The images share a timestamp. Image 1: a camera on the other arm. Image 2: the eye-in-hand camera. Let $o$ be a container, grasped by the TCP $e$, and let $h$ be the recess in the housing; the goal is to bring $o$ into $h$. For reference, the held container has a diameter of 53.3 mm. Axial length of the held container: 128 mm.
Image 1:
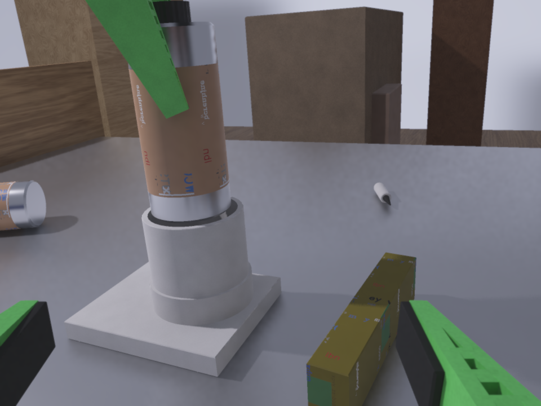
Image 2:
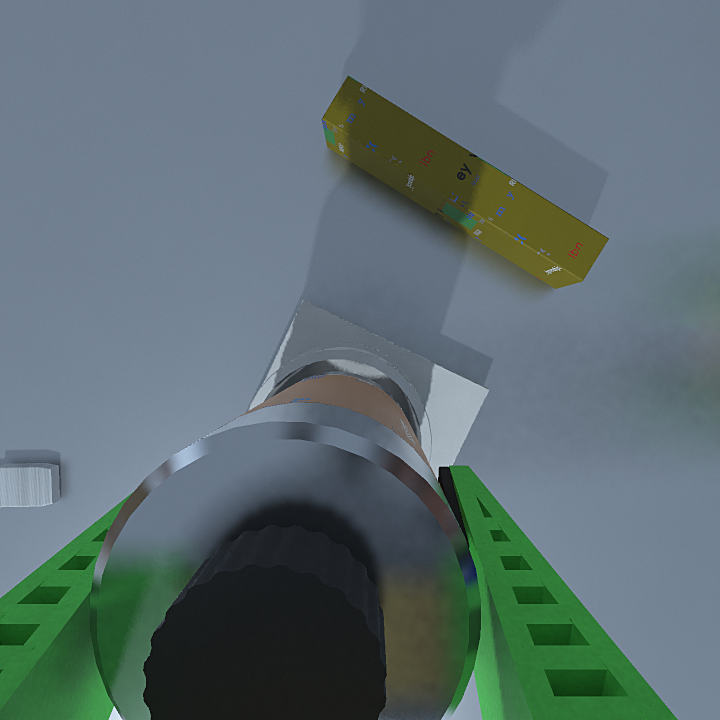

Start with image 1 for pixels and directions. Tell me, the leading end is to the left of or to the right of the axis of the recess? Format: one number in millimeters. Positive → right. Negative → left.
-0.7

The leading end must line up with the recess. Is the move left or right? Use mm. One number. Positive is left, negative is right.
-0.7

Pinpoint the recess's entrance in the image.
(193, 209)

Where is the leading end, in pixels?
(192, 209)

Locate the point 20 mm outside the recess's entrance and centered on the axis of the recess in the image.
(189, 181)

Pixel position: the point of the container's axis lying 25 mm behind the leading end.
(187, 173)

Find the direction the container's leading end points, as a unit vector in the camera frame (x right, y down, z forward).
[0.06, 0.94, 0.33]

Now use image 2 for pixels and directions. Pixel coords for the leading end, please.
(337, 445)

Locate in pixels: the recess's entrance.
(337, 443)

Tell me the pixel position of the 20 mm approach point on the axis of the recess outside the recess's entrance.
(333, 456)

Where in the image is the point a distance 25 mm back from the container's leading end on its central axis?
(332, 462)

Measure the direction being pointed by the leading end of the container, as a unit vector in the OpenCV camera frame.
[0.00, -0.03, 1.00]

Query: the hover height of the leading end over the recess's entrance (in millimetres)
0.3 mm

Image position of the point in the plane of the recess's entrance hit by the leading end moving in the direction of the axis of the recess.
(337, 445)

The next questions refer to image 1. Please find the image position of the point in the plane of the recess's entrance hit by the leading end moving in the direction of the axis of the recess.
(192, 209)
